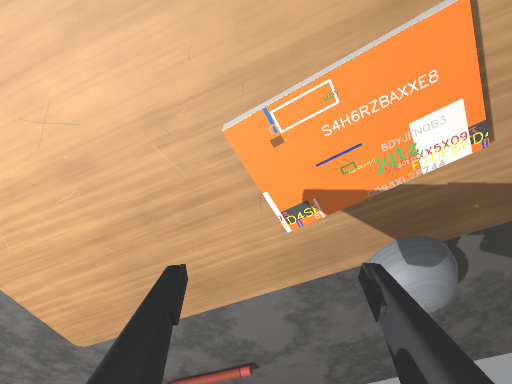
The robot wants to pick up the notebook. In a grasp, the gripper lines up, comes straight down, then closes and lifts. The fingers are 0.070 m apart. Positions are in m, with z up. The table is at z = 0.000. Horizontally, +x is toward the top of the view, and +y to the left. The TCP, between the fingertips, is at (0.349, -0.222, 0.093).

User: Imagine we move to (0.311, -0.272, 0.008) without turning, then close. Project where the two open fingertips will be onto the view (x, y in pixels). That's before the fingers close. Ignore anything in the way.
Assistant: (284, 217) and (380, 216)

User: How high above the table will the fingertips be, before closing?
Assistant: 0.008 m

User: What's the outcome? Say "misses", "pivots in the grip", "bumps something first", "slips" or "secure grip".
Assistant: bumps something first

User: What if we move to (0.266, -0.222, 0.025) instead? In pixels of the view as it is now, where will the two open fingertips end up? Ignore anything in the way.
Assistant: (216, 280) and (310, 279)

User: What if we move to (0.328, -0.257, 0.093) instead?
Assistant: (270, 303) and (426, 301)

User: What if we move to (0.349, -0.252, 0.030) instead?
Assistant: (256, 188) and (374, 187)

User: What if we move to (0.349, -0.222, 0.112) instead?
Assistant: (178, 311) and (376, 308)

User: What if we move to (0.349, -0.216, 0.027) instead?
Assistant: (195, 186) and (312, 185)

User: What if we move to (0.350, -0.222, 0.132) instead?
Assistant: (163, 370) and (402, 366)

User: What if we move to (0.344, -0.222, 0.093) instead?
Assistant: (188, 280) and (357, 278)

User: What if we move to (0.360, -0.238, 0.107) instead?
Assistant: (222, 278) and (423, 276)
